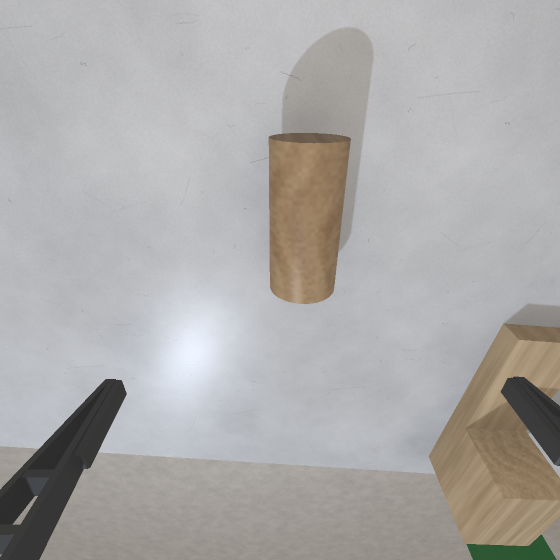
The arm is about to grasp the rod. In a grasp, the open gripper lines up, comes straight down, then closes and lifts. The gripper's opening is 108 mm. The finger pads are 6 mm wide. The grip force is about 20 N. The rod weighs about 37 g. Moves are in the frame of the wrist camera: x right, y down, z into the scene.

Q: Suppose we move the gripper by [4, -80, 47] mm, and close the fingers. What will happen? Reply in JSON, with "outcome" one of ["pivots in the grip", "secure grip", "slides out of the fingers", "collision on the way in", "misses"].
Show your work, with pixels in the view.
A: Open fingertips: [187, 164] and [438, 163]
Their height above the table: 14 mm
Way in: clear.
The fingers overlap it by 19 mm from their tips.
Width at the pads: 32 mm
Once gripped, the pads press on it head-on.
Weight: about 37 g
Center of mass: [305, 220], 25 mm horizontally from the middle of where it's gripped
The pads can hold that.
Answer: {"outcome": "secure grip"}

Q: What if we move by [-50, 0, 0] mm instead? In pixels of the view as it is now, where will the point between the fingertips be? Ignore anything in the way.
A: [141, 385]

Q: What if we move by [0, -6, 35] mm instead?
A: [304, 340]

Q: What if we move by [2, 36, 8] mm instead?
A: [319, 493]

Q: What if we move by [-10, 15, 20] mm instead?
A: [279, 409]
